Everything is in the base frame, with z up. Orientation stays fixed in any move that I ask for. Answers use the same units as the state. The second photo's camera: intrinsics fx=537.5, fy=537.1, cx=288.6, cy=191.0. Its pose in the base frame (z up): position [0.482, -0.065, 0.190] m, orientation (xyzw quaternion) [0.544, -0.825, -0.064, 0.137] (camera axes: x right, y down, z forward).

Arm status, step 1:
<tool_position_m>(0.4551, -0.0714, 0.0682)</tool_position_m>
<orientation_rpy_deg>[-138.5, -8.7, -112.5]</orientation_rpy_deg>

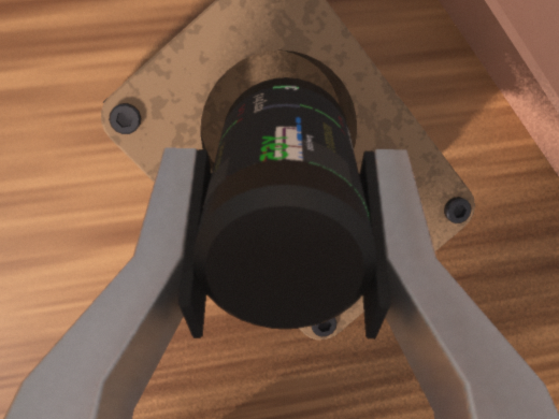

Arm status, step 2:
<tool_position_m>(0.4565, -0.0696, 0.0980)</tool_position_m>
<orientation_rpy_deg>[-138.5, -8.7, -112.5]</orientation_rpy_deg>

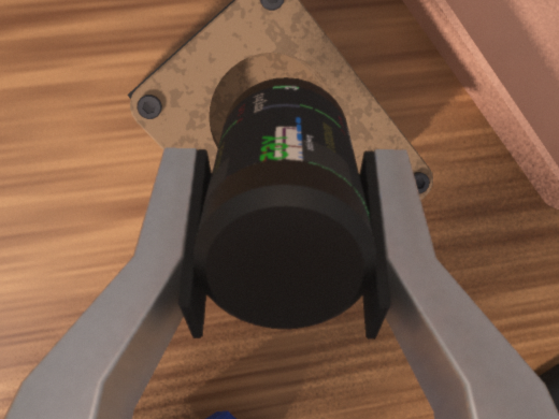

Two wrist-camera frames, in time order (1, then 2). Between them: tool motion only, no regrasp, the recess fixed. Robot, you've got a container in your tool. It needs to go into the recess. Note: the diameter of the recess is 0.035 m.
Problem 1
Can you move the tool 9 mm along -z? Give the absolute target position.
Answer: (0.4565, -0.0696, 0.0890)

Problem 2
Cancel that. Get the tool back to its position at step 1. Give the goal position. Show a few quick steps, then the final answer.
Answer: Now at (0.4565, -0.0696, 0.0980)
Move by (-0.0014, -0.0018, -0.0298)
x: 0.4565 - 0.0014 = 0.4551
y: -0.0696 - 0.0018 = -0.0714
z: 0.0980 - 0.0298 = 0.0682
Answer: (0.4551, -0.0714, 0.0682)
